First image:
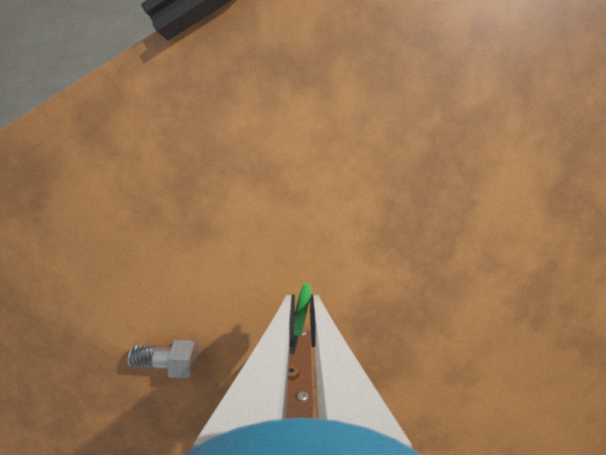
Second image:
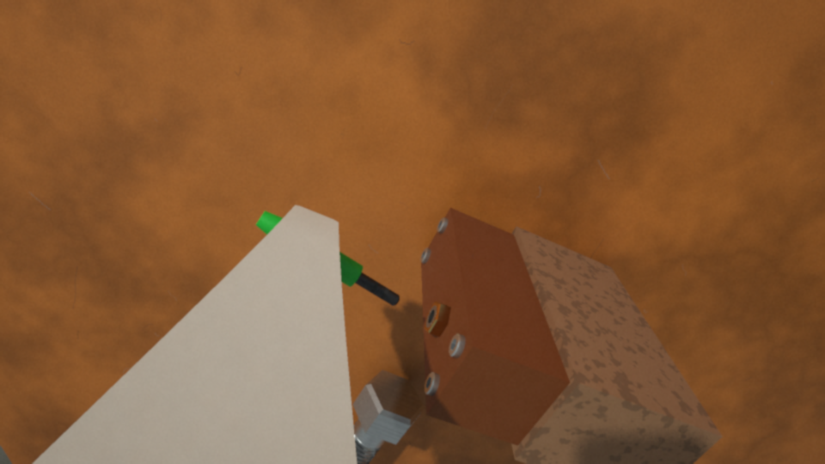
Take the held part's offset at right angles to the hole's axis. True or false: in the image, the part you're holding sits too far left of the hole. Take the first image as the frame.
False

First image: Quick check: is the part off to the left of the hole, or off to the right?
It's off to the right.

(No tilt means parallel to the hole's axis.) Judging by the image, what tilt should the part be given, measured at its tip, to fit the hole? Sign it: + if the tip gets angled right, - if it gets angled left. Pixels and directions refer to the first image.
11.8°

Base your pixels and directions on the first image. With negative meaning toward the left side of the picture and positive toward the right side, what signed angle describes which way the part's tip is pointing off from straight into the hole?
-11.8°
